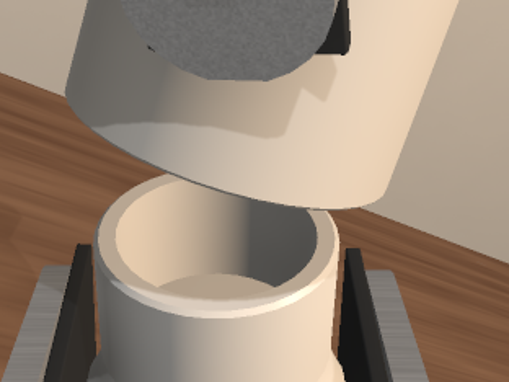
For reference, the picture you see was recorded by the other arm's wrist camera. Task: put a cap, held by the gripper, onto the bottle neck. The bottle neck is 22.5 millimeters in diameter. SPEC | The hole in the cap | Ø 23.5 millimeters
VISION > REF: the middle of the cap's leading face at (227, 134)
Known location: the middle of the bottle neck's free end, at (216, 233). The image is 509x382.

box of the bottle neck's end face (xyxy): [98, 167, 334, 310]
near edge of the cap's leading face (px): (240, 199)
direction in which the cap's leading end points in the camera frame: [-0.29, 0.88, 0.37]
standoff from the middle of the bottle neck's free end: 11.9 mm
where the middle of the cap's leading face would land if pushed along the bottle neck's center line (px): (226, 247)
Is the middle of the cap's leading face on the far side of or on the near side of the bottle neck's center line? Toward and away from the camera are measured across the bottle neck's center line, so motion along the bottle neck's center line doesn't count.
near side
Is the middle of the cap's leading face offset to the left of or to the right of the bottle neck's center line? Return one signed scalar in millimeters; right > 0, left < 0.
0.9
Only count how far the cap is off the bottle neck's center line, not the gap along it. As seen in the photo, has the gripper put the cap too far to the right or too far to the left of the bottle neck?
It has put it too far to the right.
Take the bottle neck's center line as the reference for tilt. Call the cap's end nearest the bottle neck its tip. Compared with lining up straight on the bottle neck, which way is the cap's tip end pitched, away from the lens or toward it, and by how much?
Toward the lens, 14°
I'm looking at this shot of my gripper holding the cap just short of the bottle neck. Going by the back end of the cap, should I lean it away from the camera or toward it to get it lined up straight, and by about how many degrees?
Toward the camera, 14°
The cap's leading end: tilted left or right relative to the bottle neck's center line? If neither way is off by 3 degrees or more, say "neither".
left
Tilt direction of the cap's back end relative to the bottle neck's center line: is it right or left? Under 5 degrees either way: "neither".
right
